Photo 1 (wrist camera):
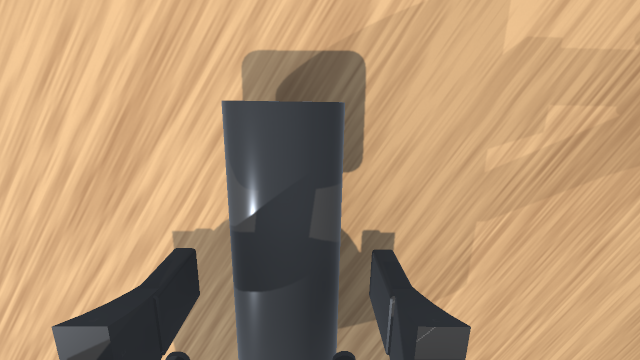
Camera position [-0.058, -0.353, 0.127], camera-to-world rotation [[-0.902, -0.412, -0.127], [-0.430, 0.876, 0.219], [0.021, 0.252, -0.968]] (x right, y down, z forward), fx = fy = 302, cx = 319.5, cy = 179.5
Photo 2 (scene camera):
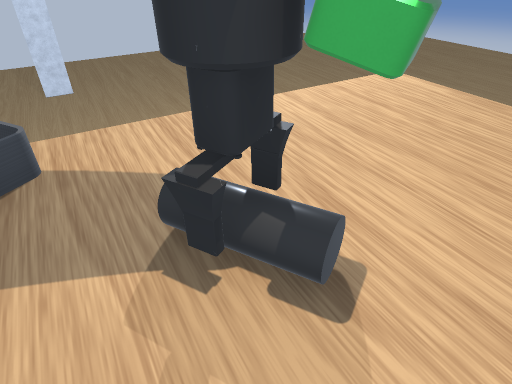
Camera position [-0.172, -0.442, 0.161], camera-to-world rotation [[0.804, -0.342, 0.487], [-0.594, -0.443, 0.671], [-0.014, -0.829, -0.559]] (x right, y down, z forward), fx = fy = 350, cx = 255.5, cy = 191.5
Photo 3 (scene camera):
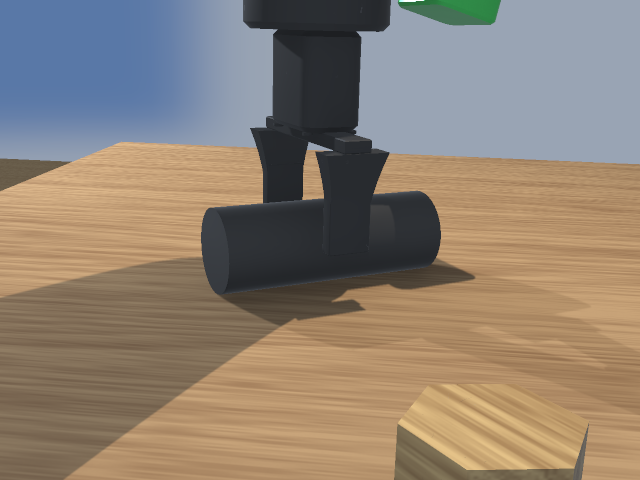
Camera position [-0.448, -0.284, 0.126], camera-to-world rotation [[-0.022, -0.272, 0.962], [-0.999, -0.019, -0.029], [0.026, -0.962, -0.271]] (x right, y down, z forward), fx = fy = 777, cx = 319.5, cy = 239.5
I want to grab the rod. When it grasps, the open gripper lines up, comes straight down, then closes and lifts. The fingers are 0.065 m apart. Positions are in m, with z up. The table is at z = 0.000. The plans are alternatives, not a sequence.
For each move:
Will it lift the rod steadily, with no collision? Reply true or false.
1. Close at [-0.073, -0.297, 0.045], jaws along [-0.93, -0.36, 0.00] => false
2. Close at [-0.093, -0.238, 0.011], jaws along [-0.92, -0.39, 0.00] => true
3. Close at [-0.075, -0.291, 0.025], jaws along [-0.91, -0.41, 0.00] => true
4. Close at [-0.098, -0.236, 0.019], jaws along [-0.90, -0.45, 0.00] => false
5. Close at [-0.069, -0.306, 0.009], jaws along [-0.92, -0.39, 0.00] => true
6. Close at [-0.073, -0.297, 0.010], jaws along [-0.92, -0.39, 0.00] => true
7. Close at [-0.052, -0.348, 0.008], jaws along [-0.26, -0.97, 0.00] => false
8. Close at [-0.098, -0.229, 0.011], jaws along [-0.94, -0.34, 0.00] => false
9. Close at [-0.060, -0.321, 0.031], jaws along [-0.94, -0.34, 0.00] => false
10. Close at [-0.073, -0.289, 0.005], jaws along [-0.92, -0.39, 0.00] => true
